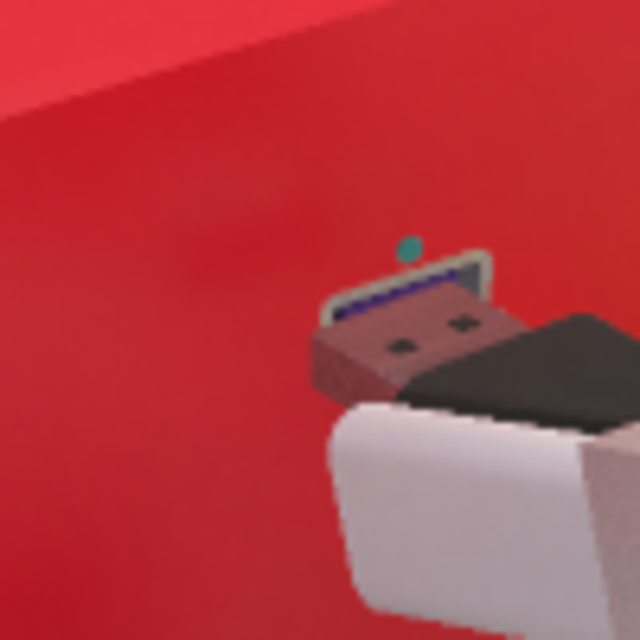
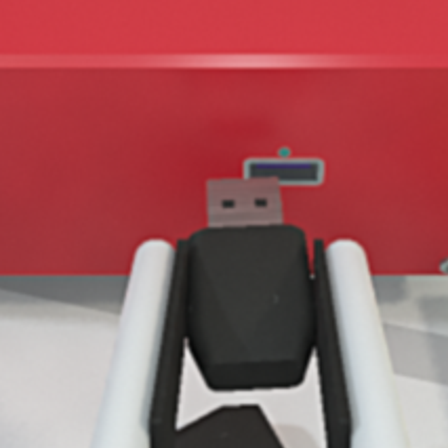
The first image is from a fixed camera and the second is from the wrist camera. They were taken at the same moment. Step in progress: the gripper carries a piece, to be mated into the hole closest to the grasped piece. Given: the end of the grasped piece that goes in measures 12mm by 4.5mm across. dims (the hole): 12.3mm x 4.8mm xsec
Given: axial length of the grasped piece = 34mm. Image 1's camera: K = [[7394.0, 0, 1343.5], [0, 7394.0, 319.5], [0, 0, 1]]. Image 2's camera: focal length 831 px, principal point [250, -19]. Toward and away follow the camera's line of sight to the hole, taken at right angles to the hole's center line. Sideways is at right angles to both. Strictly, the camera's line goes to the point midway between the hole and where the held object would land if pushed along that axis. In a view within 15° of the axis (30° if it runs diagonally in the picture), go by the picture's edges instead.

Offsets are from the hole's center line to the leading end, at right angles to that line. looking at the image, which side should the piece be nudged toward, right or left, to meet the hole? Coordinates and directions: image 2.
right

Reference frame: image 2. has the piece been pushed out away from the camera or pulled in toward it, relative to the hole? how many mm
pulled in toward the camera, 4.4 mm

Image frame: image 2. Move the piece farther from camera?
Yes

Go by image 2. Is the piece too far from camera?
No

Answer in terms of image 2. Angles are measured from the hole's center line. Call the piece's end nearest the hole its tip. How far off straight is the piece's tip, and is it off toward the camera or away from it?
2°, away from the camera

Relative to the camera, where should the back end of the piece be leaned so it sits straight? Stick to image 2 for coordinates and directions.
Away from the camera

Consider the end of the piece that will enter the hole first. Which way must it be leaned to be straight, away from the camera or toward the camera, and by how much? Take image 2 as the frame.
Toward the camera, 2°

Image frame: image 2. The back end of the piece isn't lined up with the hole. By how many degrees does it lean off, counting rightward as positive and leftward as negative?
+3°

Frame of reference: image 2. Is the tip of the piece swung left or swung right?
It's swung left.

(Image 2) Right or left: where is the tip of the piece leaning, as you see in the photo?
left
